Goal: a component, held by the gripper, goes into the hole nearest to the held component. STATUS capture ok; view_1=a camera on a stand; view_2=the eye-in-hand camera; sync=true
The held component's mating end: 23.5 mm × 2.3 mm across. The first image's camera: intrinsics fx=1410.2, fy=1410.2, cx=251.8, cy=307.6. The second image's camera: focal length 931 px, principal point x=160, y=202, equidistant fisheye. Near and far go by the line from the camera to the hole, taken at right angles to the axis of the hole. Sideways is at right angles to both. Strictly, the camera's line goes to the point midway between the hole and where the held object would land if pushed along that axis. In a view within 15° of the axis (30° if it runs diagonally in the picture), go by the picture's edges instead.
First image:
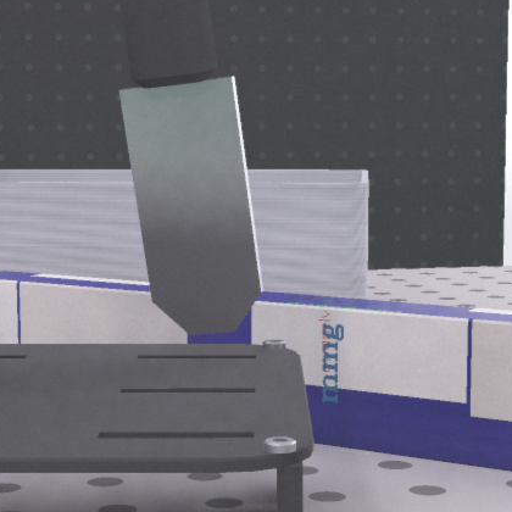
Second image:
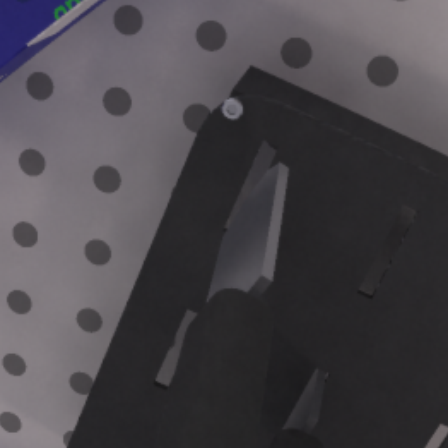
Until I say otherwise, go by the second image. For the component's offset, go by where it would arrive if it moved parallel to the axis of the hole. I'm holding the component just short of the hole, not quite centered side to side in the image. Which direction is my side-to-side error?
Rightward.
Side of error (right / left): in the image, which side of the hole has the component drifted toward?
Right
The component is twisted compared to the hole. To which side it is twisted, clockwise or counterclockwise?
Clockwise
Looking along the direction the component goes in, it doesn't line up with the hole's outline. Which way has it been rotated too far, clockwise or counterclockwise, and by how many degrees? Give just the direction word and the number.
clockwise 11
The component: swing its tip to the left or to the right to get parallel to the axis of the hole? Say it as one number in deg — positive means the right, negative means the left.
6
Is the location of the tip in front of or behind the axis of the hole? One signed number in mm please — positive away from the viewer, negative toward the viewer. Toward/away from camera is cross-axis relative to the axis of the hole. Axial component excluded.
-3.5
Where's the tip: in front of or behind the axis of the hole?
In front
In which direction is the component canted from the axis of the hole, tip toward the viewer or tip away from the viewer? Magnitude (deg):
8 degrees toward
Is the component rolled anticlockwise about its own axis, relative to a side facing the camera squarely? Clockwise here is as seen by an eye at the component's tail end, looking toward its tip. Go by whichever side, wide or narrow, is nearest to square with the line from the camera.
No
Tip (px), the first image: x=212, y=332
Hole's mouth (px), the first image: x=196, y=356
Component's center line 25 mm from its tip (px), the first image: x=195, y=216
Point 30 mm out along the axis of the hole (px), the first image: x=195, y=214
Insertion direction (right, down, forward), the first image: [0.00, 0.99, 0.14]
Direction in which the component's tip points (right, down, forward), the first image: [0.13, 0.96, 0.24]
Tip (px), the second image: x=258, y=186
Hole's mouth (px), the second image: x=250, y=189
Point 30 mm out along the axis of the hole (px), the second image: x=228, y=235
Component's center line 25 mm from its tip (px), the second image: x=246, y=243
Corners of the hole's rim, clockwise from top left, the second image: x=263, y=140, x=278, y=147, x=237, y=237, x=222, y=231
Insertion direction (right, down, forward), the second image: [0.24, -0.33, 0.91]
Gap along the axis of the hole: 5.4 mm
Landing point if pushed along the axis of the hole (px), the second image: x=261, y=179
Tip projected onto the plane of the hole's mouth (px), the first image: x=212, y=357
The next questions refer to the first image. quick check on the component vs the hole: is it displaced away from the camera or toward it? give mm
toward the camera, 1.6 mm
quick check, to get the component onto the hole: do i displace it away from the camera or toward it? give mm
away from the camera, 1.6 mm
